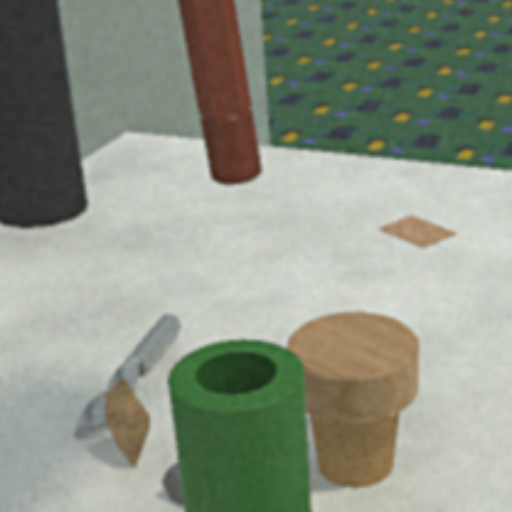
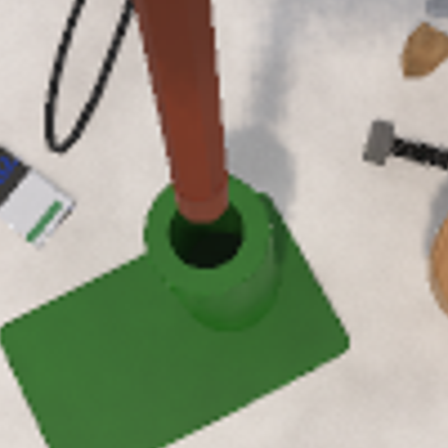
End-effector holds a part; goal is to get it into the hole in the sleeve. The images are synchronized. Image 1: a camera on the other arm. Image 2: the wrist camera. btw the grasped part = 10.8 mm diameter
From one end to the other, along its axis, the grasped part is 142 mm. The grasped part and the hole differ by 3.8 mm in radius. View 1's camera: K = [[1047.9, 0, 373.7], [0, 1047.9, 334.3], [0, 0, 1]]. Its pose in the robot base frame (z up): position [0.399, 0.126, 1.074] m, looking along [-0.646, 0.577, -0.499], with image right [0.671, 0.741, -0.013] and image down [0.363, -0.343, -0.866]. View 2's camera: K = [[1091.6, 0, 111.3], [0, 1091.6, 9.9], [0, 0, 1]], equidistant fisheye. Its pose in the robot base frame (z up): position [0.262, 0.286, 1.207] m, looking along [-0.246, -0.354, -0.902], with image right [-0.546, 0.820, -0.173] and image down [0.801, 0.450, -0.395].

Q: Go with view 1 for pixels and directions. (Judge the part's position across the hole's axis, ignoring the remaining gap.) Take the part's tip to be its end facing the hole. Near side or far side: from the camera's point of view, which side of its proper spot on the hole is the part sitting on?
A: Far side
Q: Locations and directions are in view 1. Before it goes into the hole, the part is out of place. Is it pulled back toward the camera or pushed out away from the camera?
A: Pushed out
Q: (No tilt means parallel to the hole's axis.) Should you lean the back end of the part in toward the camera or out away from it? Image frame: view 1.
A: toward
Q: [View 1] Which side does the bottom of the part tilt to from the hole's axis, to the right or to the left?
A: right
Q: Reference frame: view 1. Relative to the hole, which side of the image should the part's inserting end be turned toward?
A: Left
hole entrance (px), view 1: (236, 372)
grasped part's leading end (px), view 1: (237, 178)
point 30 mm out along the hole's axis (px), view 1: (225, 251)
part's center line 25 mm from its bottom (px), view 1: (216, 55)
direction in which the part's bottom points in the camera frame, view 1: [0.11, 0.89, 0.43]
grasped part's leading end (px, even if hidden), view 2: (202, 198)
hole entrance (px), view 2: (206, 231)
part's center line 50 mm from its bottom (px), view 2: (186, 90)
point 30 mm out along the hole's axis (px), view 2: (193, 203)
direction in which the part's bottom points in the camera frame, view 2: [0.13, 0.50, 0.86]
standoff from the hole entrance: 45 mm
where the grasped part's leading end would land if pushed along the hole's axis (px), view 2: (220, 242)
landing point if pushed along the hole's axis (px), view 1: (253, 366)
